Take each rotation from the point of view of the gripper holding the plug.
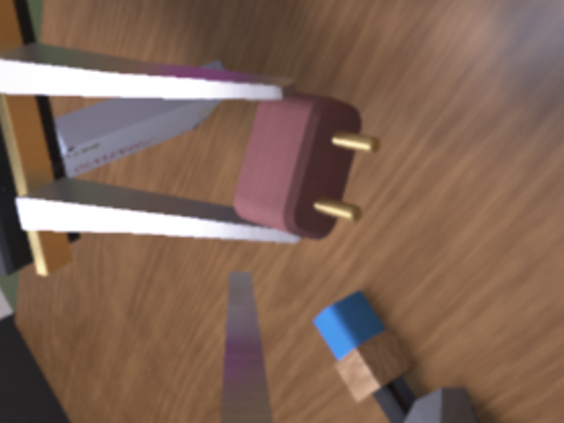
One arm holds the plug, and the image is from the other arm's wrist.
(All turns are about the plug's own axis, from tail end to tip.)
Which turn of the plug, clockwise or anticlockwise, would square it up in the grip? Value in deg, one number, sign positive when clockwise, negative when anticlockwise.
29

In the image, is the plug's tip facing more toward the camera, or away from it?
toward
